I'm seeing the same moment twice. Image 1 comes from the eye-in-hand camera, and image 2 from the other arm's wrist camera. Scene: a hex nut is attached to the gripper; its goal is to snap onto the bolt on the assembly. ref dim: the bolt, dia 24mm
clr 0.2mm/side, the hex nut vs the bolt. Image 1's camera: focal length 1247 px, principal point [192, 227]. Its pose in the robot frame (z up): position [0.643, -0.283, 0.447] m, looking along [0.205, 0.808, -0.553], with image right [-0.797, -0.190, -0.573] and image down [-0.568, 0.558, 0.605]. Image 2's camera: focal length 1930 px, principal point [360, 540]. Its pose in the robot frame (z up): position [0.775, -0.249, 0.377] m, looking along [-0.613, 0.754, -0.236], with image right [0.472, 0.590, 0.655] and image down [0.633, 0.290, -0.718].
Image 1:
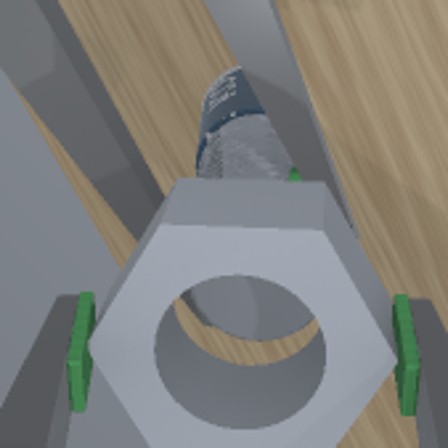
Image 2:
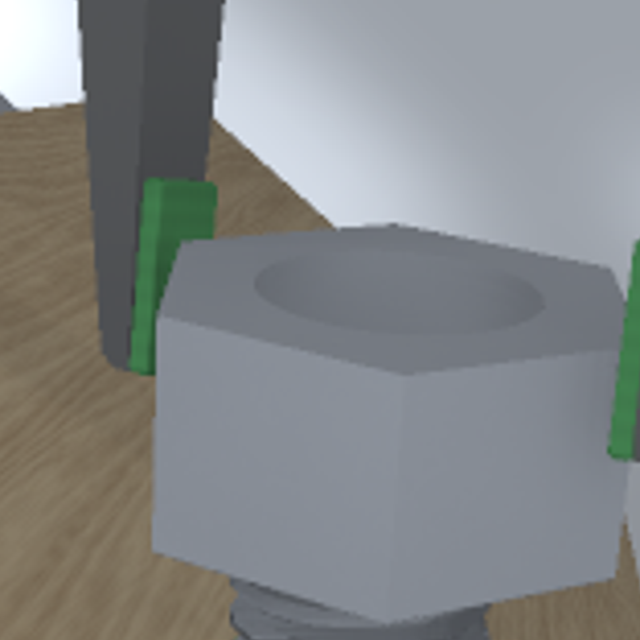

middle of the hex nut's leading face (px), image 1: [249, 295]
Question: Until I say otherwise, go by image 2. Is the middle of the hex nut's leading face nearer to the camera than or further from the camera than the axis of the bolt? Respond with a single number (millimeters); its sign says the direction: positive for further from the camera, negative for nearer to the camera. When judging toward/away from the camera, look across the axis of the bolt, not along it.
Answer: 0
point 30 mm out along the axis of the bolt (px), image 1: [261, 363]
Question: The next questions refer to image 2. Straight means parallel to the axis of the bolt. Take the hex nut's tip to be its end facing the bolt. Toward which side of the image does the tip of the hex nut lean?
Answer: Left
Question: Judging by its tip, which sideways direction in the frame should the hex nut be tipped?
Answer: Right
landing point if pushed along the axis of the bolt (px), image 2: [382, 560]
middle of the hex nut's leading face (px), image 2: [382, 515]
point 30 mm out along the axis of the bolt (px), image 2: [359, 224]
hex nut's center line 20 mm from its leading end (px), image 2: [398, 294]
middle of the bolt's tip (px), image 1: [259, 278]
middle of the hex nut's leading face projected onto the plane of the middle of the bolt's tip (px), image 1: [249, 284]
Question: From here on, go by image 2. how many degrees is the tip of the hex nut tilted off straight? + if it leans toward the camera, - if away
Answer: -1.8°
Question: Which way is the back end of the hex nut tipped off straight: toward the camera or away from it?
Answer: The back end is tipped toward the camera.
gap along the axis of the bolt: 4 mm
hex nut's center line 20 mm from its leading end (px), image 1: [239, 352]
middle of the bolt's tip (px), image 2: [359, 561]
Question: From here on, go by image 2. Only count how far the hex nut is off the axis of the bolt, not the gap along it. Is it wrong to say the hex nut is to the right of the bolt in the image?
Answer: No
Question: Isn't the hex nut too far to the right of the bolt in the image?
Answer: Yes
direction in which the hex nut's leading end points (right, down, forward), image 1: [0.11, -0.36, 0.93]
